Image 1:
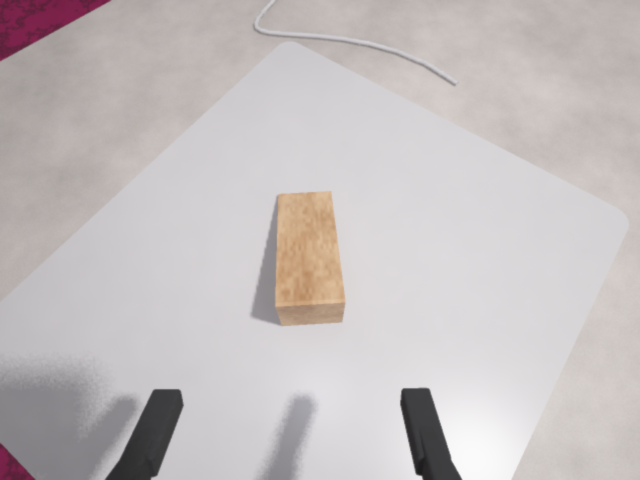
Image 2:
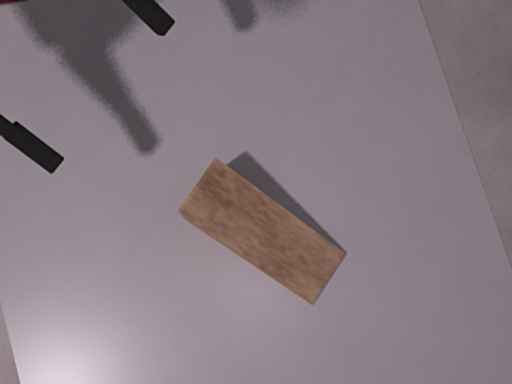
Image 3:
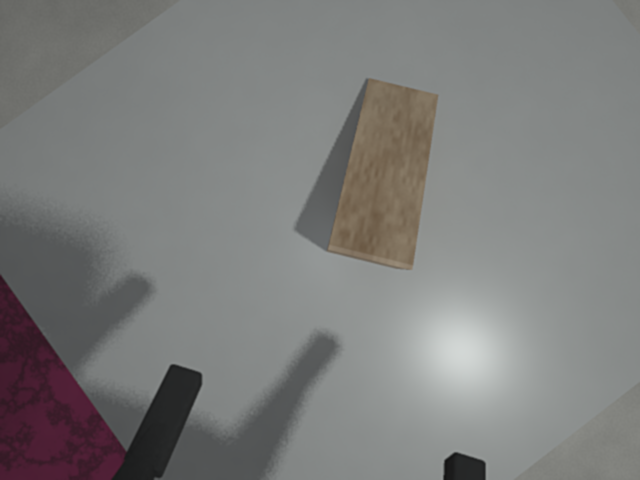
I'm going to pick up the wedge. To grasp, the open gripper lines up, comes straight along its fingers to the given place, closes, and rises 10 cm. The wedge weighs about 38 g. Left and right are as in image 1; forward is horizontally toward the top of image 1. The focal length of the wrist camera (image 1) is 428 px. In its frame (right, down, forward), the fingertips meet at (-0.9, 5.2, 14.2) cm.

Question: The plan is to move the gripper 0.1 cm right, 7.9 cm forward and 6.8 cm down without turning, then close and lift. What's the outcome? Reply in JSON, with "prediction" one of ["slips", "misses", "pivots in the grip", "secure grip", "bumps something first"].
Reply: {"prediction": "secure grip"}

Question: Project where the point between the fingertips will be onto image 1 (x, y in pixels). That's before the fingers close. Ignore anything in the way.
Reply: (304, 258)

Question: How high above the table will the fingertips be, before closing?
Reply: 2.4 cm

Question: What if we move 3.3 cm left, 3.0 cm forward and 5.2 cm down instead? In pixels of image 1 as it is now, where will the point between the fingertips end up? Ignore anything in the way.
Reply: (229, 341)

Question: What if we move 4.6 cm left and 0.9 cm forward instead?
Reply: (156, 369)

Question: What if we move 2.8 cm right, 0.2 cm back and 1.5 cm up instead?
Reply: (381, 397)

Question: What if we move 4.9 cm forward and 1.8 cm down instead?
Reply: (297, 276)
